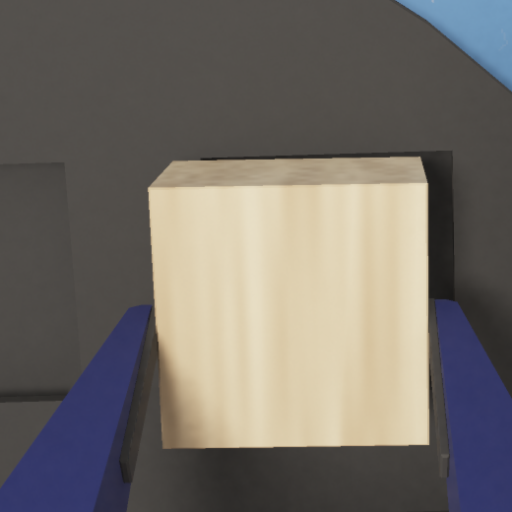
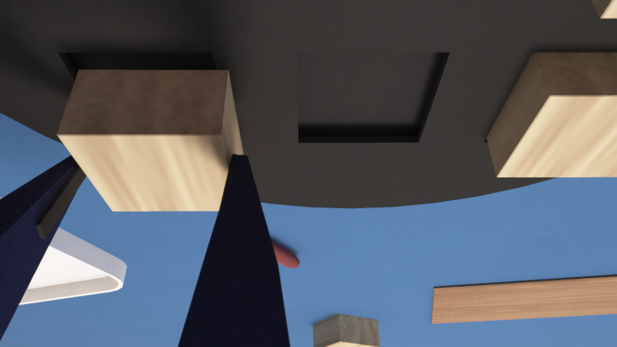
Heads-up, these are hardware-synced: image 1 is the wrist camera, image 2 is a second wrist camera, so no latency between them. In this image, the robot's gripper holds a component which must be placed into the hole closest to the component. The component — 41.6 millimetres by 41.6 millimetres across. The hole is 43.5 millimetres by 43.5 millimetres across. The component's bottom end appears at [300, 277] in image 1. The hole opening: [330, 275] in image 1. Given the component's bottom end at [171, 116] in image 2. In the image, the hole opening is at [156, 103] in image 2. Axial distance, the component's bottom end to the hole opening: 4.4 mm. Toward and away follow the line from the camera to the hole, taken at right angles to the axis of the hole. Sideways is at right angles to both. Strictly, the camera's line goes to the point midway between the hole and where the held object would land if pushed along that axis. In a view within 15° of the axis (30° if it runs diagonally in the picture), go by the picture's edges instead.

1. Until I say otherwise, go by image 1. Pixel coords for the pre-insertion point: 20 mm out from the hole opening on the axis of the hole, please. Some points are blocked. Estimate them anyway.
[328, 310]

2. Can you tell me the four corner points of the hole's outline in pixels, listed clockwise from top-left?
[200, 158], [452, 150], [456, 389], [214, 396]

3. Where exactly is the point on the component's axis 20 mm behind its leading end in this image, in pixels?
[293, 313]

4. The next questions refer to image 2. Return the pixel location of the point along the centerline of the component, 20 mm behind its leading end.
[161, 169]

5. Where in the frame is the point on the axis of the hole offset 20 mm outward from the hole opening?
[145, 154]

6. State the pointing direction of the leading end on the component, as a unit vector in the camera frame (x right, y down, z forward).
[-0.01, -0.85, 0.53]

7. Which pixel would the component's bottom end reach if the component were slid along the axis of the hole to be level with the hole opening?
[173, 105]

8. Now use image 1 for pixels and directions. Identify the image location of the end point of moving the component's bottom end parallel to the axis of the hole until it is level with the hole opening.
[301, 270]
